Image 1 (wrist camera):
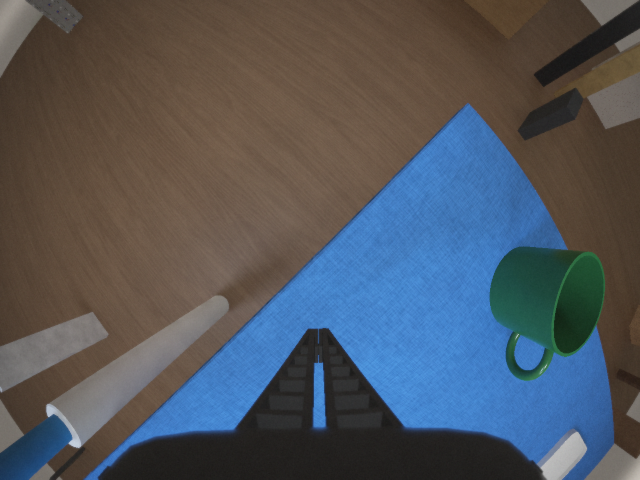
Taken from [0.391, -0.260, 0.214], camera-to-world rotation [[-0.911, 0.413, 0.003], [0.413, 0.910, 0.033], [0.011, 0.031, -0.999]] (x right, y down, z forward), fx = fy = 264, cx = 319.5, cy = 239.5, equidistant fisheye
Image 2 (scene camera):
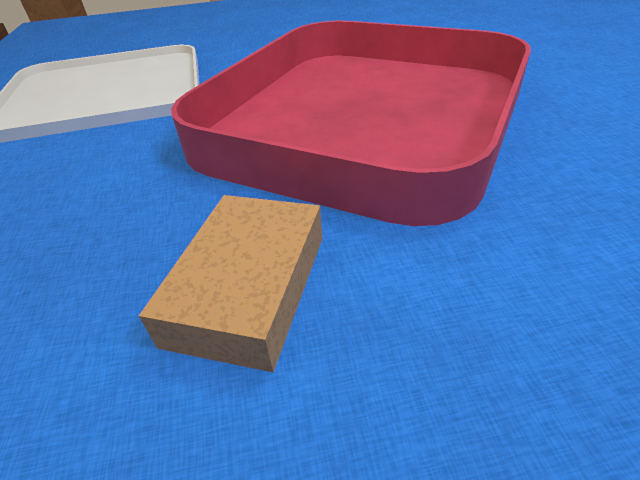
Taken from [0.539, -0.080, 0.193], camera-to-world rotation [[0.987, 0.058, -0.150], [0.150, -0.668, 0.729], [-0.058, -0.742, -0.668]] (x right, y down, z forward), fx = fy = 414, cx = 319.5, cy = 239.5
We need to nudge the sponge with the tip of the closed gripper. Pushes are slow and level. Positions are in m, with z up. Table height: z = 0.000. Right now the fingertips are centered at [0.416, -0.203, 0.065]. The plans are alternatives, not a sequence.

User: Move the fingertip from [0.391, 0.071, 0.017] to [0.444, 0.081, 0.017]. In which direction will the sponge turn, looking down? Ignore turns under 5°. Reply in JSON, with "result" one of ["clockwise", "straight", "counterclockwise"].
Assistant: {"result": "straight"}

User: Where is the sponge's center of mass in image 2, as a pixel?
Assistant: [245, 271]

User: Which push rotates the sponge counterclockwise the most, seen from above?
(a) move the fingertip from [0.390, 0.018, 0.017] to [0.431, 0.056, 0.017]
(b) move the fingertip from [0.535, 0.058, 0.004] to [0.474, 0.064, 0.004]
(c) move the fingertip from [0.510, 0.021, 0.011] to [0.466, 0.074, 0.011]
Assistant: (a)

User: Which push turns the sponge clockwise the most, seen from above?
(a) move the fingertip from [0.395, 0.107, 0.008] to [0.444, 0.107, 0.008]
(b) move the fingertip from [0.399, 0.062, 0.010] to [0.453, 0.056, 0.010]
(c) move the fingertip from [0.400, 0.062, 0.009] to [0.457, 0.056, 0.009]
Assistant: (a)
